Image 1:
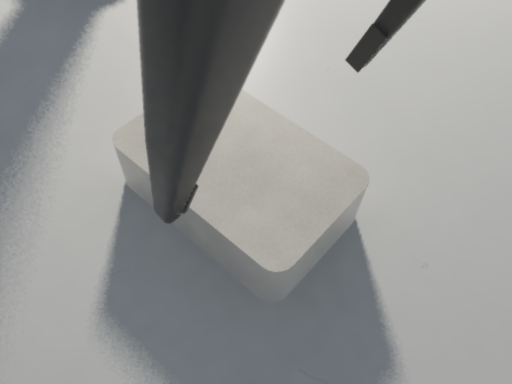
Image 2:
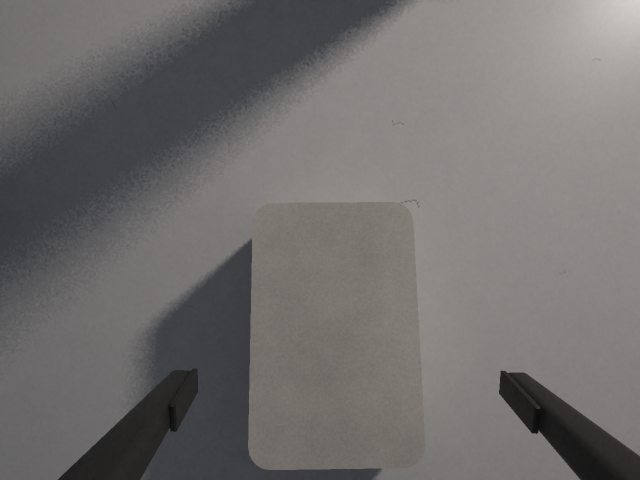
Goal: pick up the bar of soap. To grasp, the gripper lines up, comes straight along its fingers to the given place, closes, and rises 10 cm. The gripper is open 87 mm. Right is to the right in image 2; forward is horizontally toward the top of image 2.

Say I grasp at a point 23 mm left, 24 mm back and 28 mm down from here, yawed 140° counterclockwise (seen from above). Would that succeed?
No
